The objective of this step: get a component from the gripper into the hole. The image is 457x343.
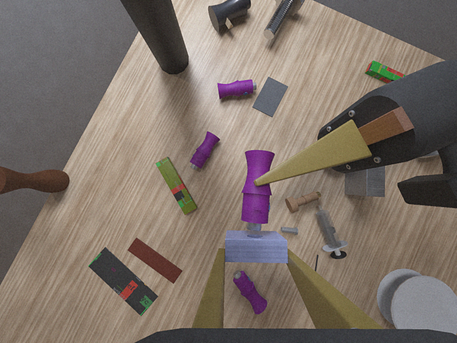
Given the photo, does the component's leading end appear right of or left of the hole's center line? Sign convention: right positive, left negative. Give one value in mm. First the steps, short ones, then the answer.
Tip at (253, 229), hole at (254, 236)
Gap along the axis ≈ 4.1 mm
Pushed straight in, it lands at (253, 234)
Its miss has a component of 1.2 px left
Scale that way ≈ 1.25 px/mm
Offset = 1.2 / 1.25 = 1.0 mm
Answer: -1.0

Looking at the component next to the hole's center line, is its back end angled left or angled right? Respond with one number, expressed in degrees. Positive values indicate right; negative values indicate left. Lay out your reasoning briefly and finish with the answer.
Tip at (253, 229)
50 mm back along its center line: (258, 170)
If it were straight, that would be at (253, 169)
The difference has a component of 5.2 px right
At about 1.17 px/mm, that's 5.2 / 1.17 = 4.4 mm
Its back end leans asin(4.4 / 50) = 5° that way, so its tip points left
Answer: 5

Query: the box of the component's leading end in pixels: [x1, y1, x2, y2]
[246, 228, 260, 231]

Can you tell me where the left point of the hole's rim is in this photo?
(247, 235)

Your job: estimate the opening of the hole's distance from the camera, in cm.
15.4 cm
